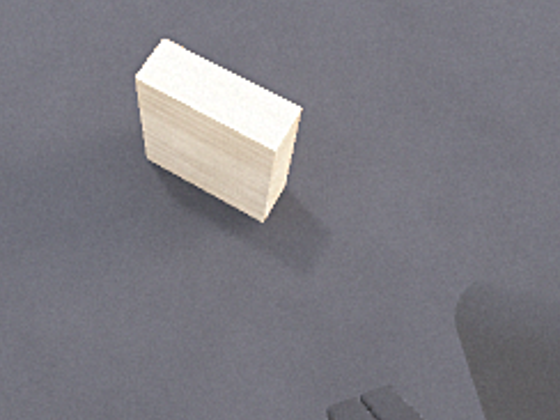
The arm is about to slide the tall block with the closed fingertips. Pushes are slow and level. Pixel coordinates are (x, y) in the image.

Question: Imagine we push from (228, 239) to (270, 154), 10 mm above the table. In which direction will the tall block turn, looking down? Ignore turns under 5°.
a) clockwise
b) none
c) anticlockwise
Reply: c

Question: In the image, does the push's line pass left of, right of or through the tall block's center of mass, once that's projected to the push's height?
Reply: Right of it

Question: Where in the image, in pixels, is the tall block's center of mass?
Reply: (216, 135)

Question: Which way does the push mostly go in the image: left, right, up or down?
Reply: up
